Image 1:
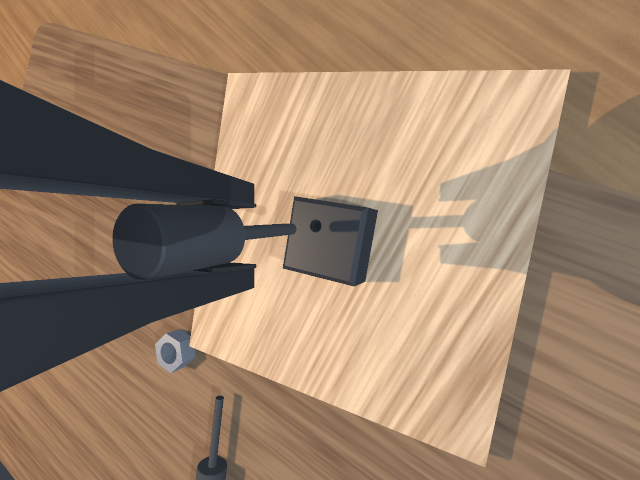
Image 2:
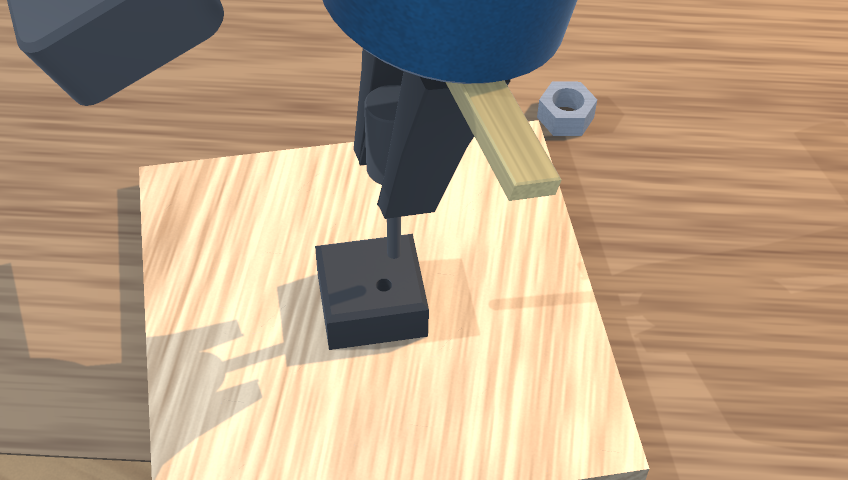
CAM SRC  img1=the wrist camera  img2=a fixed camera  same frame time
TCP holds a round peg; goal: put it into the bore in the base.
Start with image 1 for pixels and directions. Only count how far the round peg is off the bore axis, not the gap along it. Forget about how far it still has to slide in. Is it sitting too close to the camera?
No
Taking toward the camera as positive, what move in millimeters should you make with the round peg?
3.9 mm
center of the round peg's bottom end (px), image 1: [291, 228]
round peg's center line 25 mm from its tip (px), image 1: [250, 232]
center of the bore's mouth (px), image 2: [383, 284]
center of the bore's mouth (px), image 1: [315, 225]
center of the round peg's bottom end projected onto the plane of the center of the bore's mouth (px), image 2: [394, 278]
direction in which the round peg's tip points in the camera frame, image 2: [-0.01, 0.66, 0.75]
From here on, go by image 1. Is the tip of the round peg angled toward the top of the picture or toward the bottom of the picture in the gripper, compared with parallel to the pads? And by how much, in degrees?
3° up
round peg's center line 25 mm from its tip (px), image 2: [393, 198]
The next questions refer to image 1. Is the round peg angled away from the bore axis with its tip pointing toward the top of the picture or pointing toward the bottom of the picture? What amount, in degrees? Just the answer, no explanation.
4° up
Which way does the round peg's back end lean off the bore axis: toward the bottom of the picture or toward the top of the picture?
down
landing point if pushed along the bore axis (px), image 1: [306, 229]
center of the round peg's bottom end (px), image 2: [394, 253]
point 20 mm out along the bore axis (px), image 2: [383, 246]
